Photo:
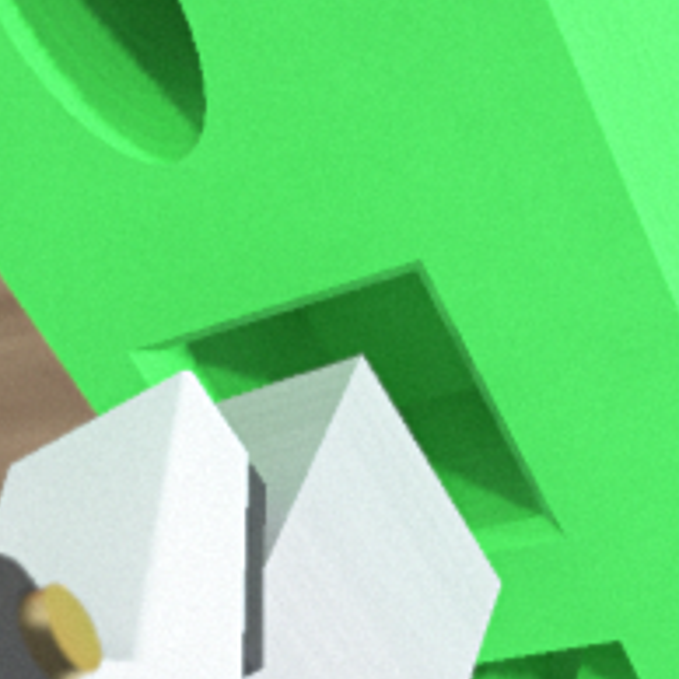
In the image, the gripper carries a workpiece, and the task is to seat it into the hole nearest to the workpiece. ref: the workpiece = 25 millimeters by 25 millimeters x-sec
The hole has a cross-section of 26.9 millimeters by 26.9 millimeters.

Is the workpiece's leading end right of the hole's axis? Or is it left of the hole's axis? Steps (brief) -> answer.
Tip at [313, 503], hole at [346, 445]
Gap along the axis ≈ 8.6 mm
Pushed straight in, it lands at [340, 441]
Its miss has a component of 7.0 px left
Scale that way ≈ 11.13 px/mm
Offset = 7.0 / 11.13 = 0.6 mm
So: Left
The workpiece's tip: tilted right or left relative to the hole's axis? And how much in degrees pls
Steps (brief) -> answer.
Tip at [313, 503]
10 mm back along its center line: [278, 581]
If it were straight, that would be at [278, 581]
The difference has a component of 0.0 px right
At about 12.02 px/mm, that's 0.0 / 12.02 = 0.0 mm
Its rear end leans asin(0.0 / 10) = 0° that way
So: 0 deg
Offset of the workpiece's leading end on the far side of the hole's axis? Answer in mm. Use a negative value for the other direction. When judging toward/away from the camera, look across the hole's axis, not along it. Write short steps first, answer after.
Tip at [313, 503], hole at [346, 445]
Gap along the axis ≈ 8.6 mm
Pushed straight in, it lands at [340, 441]
Its miss has a component of 0.7 px closer to the camera
Scale that way ≈ 8.33 px/mm
Offset = 0.7 / 8.33 = 0.1 mm
So: -0.1
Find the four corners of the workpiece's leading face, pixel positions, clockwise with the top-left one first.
[134, 433], [361, 358], [492, 574], [273, 624]
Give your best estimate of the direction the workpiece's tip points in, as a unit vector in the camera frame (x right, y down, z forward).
[0.30, -0.74, 0.60]
